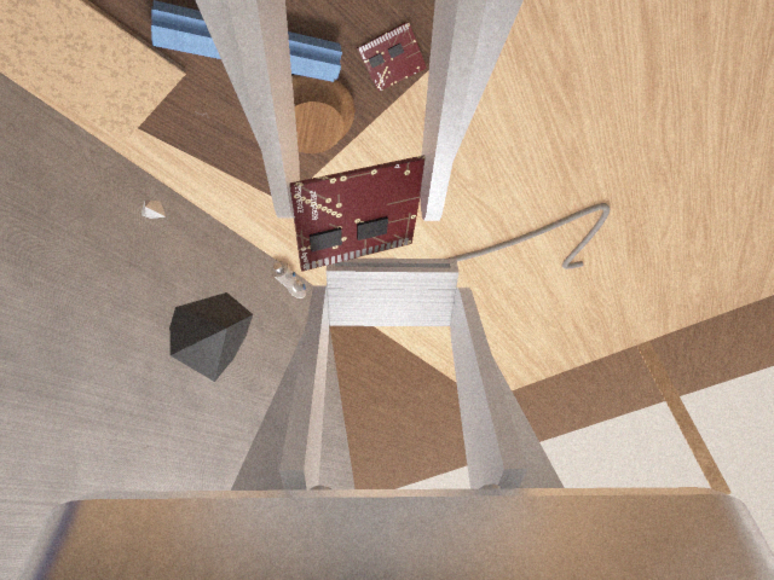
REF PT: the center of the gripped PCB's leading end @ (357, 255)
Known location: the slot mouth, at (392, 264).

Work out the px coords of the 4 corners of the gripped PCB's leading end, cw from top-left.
(300, 268), (410, 240), (411, 244), (301, 272)
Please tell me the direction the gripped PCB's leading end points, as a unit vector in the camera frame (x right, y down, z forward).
[-0.07, 0.54, 0.84]
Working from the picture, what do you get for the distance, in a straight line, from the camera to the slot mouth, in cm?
16.0 cm
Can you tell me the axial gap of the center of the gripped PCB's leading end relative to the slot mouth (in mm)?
3 mm
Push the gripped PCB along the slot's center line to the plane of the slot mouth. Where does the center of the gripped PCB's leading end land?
(357, 263)
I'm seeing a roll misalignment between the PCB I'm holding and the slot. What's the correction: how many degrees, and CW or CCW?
20° CW
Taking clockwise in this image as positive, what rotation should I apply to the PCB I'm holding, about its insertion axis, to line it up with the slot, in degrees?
+20°
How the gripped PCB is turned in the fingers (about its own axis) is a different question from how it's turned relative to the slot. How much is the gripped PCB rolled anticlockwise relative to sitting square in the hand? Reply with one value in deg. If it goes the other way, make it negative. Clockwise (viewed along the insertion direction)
19
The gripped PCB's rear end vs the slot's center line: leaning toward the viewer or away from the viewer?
toward
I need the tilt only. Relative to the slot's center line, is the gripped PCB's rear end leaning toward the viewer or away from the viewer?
toward
